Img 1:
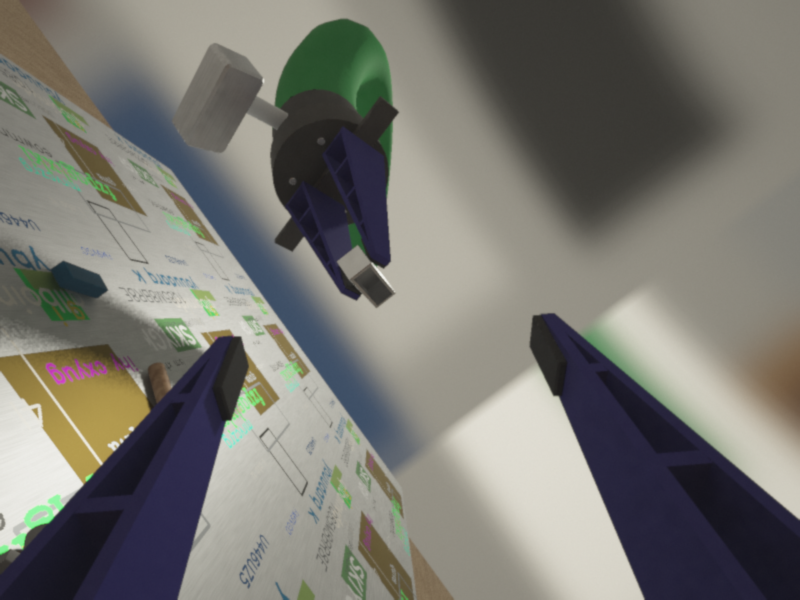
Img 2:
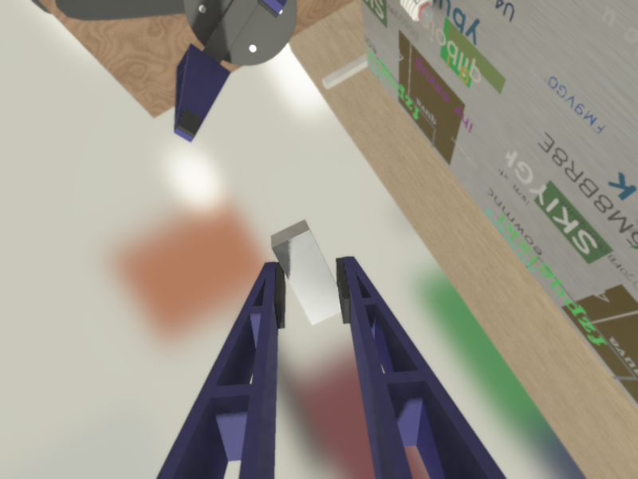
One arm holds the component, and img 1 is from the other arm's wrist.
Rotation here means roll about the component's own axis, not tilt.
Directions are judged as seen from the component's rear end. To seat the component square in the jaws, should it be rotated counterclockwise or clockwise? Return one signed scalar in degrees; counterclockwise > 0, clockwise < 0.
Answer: -21
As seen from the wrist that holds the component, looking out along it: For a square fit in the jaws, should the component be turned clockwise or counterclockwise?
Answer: clockwise
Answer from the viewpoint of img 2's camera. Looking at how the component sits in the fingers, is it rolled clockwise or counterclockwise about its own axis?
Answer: counterclockwise
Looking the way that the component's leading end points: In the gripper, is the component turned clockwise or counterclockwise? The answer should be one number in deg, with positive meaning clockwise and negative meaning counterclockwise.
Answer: -21
